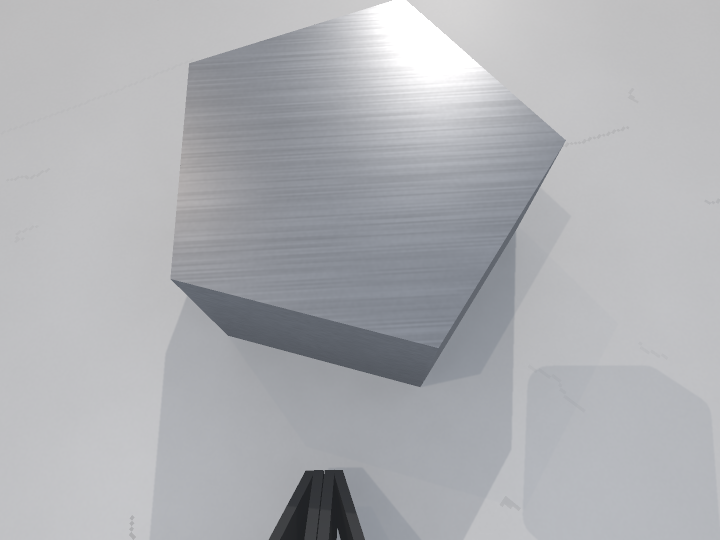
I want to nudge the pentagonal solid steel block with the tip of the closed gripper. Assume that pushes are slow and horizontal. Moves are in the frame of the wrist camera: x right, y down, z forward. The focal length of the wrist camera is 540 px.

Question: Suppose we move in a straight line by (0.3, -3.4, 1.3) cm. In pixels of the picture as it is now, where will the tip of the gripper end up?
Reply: (343, 318)

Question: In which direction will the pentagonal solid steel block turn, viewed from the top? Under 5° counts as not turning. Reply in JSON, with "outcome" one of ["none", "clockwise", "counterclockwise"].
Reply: {"outcome": "none"}
